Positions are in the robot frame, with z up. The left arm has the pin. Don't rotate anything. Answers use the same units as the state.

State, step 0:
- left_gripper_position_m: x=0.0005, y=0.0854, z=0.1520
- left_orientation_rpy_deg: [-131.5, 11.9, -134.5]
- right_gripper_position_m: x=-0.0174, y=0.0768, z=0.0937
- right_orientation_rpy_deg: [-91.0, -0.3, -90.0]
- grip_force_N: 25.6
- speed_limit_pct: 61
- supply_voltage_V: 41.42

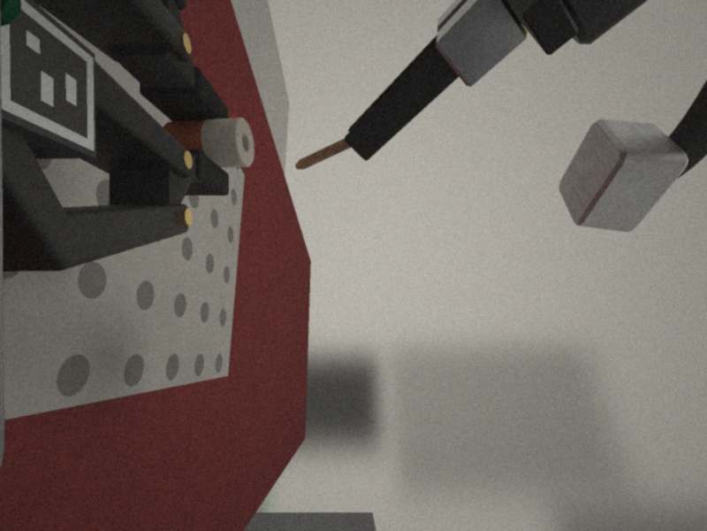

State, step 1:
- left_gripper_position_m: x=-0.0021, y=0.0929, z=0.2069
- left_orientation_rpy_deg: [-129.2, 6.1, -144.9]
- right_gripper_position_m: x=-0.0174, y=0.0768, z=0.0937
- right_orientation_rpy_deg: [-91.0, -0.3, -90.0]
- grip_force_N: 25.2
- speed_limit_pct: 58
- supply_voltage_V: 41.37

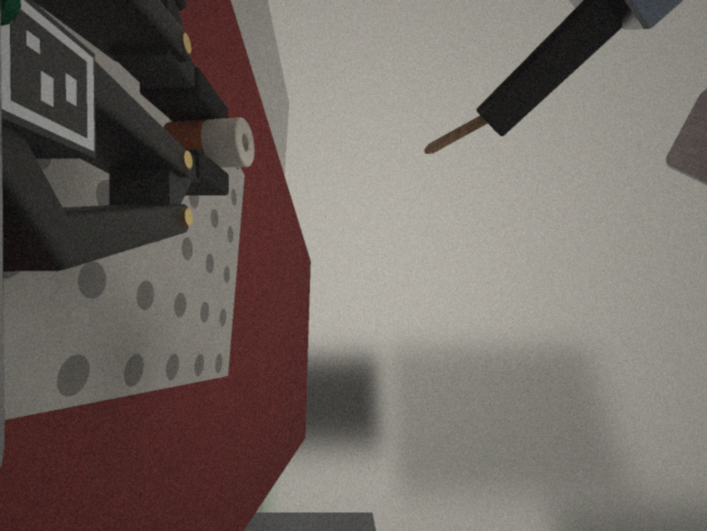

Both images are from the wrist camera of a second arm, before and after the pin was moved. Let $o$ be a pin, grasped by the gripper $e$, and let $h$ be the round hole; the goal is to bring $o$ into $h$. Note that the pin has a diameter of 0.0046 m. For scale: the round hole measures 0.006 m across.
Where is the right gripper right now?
x=-0.0174, y=0.0768, z=0.0937

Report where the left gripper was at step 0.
x=0.0005, y=0.0854, z=0.1520

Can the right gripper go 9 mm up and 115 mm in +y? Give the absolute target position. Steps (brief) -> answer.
Now at x=-0.0174, y=0.0768, z=0.0937
Move by x=0.0000, y=0.1150, z=0.0090
x: -0.0174 + 0.0000 = -0.0174
y: 0.0768 + 0.1150 = 0.1918
z: 0.0937 + 0.0090 = 0.1027
=> x=-0.0174, y=0.1918, z=0.1027
